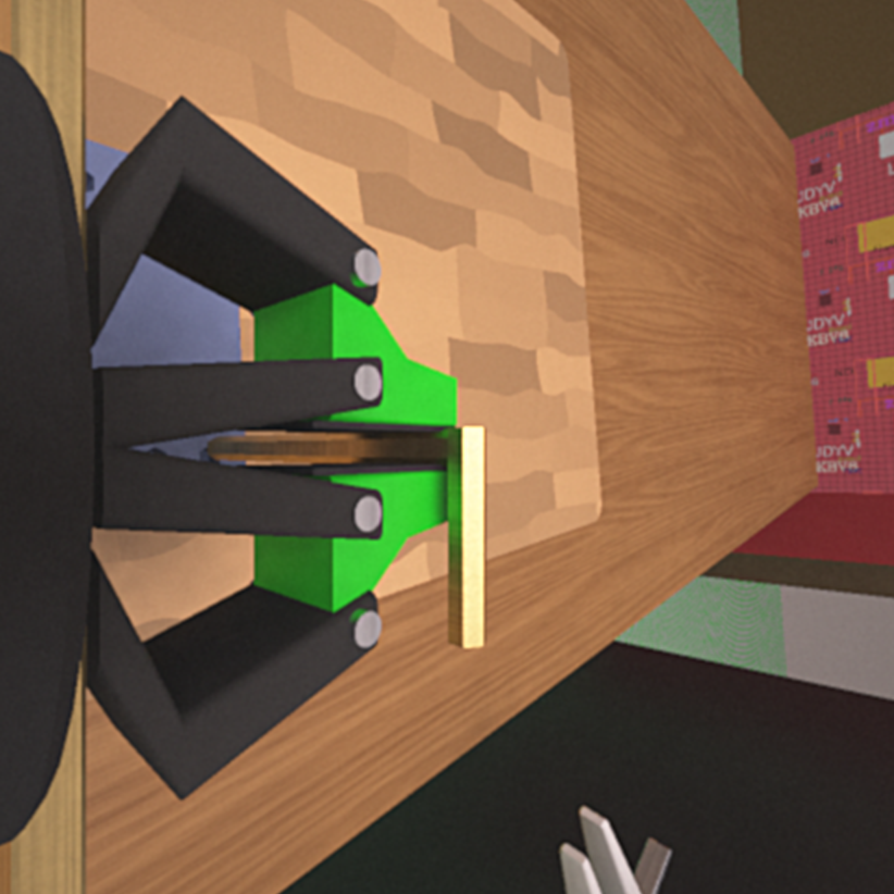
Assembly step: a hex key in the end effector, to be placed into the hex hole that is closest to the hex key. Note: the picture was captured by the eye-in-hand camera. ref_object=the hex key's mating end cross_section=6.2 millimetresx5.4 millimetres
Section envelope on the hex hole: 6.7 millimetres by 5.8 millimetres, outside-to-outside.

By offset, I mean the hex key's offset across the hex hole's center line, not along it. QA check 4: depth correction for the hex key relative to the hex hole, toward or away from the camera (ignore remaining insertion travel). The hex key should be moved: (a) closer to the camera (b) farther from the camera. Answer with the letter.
b
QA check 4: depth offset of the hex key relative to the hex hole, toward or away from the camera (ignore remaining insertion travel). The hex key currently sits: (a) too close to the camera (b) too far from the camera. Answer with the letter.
a
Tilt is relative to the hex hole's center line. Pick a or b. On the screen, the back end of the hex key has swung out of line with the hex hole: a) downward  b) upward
a
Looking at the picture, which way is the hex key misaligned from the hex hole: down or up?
Up
